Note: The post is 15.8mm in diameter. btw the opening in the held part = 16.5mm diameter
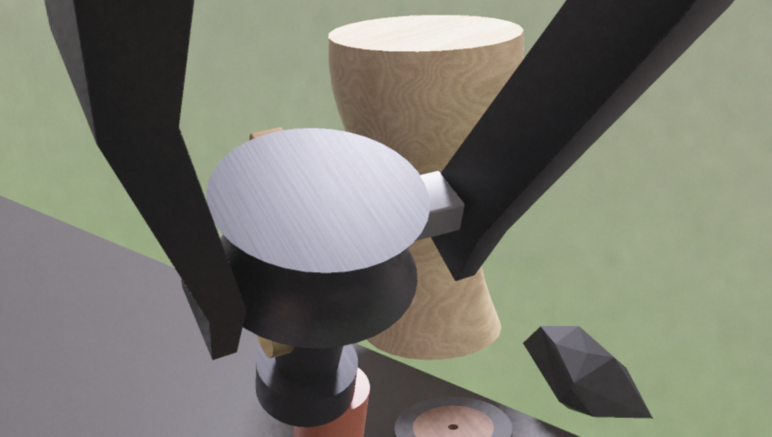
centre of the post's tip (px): [333, 385]
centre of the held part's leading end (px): [305, 387]
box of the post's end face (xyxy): [296, 359, 369, 412]
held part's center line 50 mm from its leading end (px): [318, 211]
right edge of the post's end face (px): [369, 388]
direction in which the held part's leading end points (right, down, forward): [-0.10, 0.75, 0.65]
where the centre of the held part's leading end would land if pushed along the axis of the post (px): [304, 393]
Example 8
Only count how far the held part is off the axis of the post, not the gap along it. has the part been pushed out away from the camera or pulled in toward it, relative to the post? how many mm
pulled in toward the camera, 3.2 mm
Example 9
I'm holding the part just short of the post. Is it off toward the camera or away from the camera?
It's off toward the camera.
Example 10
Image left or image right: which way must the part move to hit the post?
Image right
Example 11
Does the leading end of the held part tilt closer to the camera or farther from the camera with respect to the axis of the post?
farther
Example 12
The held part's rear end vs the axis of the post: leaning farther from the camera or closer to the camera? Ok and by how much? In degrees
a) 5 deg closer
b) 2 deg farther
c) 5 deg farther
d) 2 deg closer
a
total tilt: 5 deg
